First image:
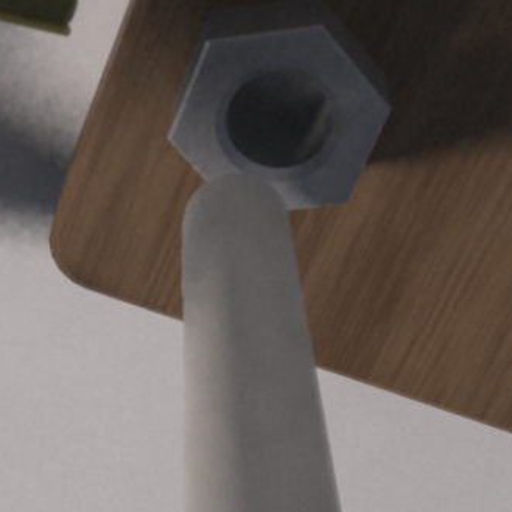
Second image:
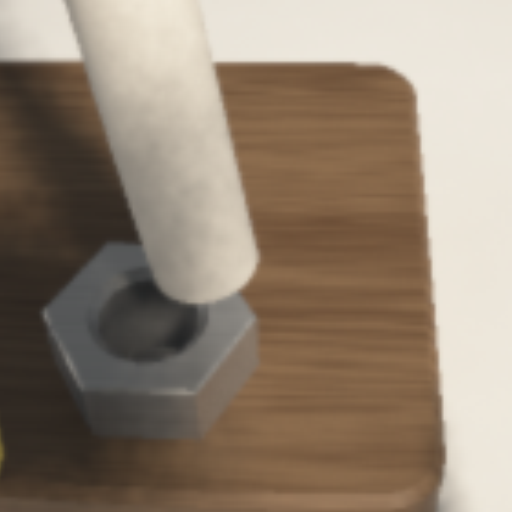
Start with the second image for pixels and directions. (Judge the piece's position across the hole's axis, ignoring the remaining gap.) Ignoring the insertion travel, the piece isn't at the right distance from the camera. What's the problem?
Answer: It's too close to the camera.
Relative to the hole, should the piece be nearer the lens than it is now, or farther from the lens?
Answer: Farther
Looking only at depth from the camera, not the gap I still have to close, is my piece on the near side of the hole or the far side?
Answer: It's on the near side.
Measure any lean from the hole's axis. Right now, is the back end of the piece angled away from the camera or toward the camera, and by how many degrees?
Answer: Away from the camera, 2.1 degrees
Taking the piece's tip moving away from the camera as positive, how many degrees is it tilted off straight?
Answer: -2.1°
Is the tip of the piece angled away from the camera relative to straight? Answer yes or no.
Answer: no
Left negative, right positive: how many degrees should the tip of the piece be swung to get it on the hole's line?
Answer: -7.2°
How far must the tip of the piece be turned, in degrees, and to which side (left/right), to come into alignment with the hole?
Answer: 7.2 degrees, left
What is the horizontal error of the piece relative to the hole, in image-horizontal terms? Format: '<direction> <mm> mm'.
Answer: right 7 mm
